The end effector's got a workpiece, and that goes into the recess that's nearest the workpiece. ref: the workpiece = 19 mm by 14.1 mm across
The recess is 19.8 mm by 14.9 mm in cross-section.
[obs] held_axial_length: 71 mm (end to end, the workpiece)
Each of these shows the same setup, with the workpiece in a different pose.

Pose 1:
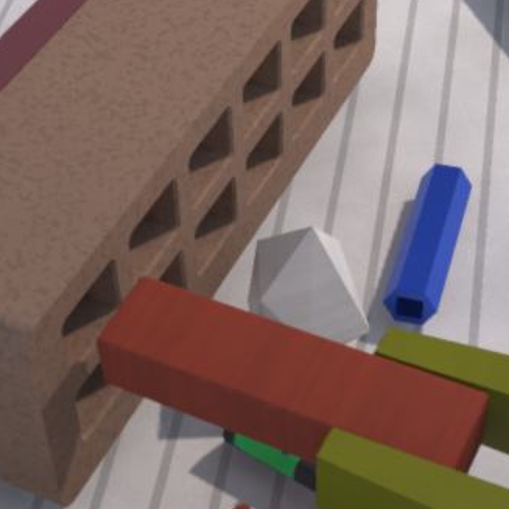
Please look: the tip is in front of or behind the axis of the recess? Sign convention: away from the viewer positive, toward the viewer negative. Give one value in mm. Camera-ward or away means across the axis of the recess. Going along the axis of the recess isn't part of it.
0.0

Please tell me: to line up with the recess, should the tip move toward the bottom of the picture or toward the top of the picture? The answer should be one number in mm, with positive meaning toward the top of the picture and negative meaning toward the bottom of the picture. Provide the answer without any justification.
0.1

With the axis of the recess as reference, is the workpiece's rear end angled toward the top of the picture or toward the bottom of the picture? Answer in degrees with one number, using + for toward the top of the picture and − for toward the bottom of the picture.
0

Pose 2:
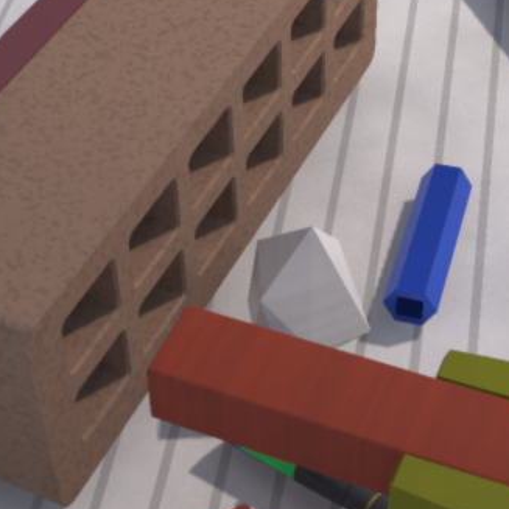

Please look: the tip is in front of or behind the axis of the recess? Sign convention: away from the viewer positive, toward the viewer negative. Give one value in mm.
-4.5

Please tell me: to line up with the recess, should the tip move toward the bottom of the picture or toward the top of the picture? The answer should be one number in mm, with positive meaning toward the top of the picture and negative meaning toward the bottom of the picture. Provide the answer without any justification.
2.8

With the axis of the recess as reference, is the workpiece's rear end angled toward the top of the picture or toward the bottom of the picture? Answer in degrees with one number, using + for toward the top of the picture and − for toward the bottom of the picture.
2

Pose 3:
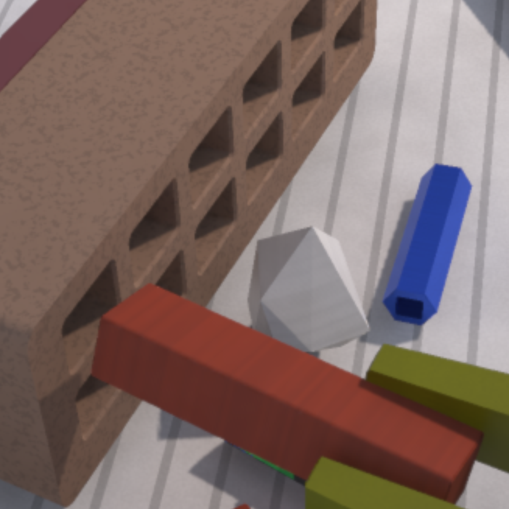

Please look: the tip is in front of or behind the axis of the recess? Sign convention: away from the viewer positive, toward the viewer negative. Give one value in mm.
-2.6

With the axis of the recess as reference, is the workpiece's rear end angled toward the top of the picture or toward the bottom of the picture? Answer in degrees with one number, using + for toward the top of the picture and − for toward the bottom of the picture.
-5

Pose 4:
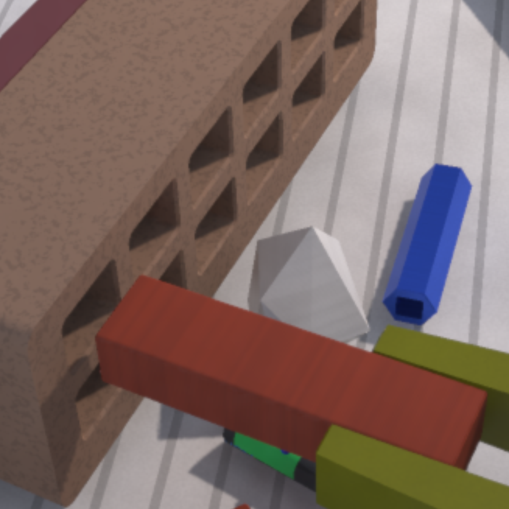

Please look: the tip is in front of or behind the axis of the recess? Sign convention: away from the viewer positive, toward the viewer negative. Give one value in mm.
0.0

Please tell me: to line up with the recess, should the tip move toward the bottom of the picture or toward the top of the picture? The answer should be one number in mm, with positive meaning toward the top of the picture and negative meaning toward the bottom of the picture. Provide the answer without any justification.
0.0

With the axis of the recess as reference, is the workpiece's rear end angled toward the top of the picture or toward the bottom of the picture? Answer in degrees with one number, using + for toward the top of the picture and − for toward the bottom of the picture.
0

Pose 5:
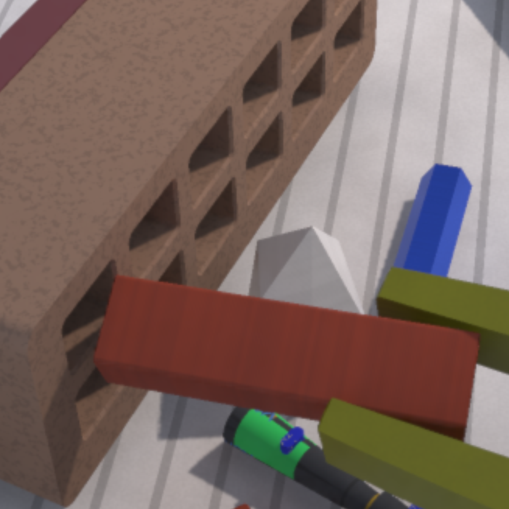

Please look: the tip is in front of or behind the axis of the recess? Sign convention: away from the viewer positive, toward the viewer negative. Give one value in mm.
1.5

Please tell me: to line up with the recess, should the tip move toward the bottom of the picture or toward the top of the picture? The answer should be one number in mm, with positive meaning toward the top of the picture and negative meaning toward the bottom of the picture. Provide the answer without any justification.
1.0

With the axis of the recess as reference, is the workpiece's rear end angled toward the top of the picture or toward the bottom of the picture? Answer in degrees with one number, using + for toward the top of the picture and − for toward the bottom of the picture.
10

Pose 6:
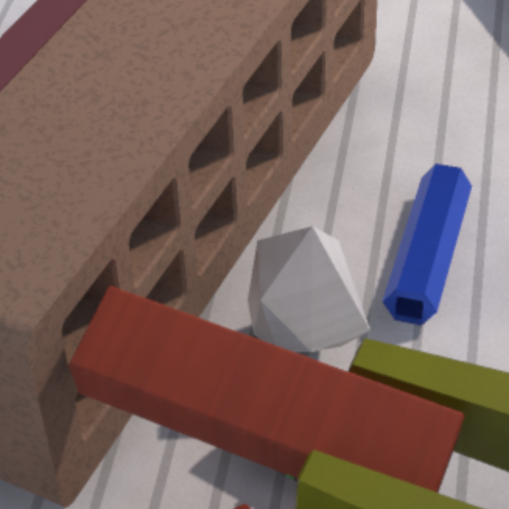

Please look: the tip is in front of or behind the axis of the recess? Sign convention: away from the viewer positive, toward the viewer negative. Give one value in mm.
-4.8

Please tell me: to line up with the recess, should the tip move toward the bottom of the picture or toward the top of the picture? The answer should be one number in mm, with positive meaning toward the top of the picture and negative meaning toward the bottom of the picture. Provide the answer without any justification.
4.1

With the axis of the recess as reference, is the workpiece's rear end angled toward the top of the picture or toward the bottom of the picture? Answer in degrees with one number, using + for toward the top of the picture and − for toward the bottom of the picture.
0

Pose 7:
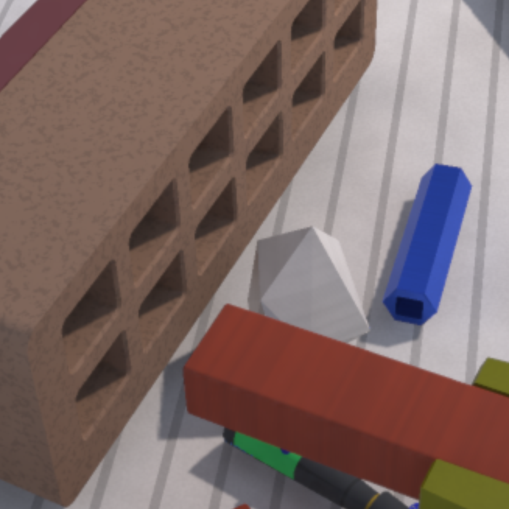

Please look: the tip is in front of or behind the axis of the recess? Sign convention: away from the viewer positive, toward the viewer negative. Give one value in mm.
0.2

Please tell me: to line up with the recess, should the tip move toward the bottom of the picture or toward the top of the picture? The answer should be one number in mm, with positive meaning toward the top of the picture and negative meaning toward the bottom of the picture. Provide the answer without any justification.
-0.1

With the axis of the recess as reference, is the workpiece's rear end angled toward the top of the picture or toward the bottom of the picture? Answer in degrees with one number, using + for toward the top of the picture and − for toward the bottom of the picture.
0

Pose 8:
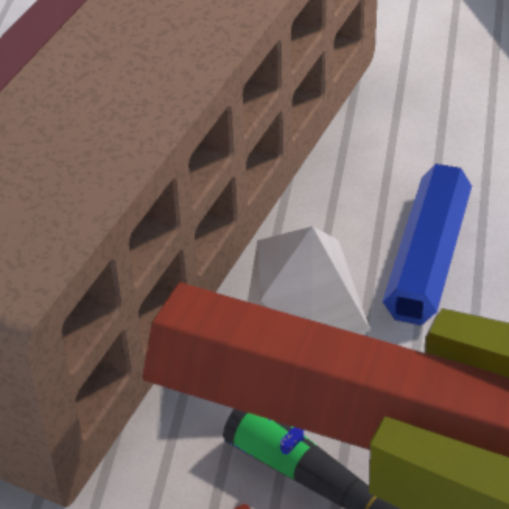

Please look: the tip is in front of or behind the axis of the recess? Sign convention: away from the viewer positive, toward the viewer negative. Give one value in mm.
3.3

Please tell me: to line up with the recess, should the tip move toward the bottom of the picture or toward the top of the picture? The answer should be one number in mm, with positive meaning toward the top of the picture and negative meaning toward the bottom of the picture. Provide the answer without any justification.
-2.1

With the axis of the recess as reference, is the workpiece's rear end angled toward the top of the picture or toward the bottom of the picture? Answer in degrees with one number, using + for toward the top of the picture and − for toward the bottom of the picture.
3
